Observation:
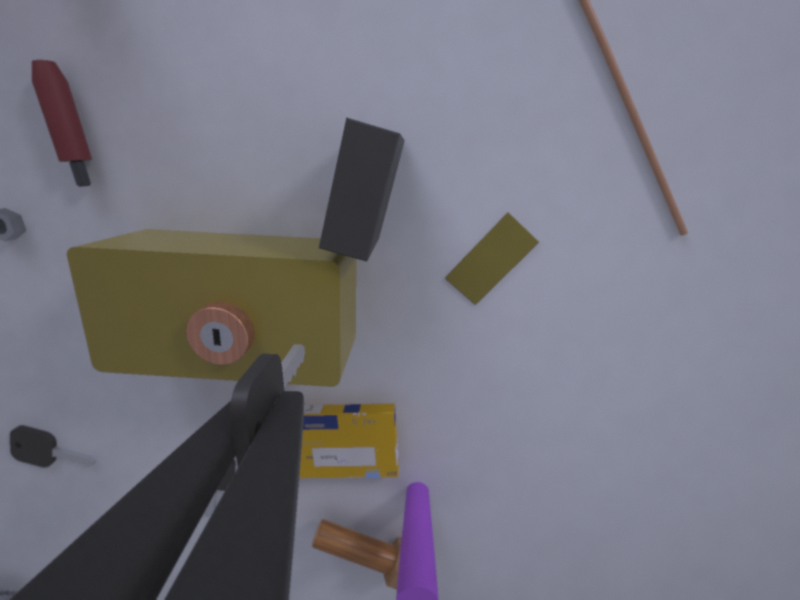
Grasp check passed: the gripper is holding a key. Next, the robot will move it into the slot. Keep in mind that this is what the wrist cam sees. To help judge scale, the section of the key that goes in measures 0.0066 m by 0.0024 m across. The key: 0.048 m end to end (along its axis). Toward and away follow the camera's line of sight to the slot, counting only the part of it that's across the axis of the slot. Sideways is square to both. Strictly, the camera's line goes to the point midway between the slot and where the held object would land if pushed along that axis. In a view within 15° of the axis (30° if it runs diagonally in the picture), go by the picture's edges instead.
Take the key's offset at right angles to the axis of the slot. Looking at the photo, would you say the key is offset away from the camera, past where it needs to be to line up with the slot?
No
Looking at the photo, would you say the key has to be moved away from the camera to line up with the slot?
Yes
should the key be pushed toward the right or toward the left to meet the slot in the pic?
toward the left
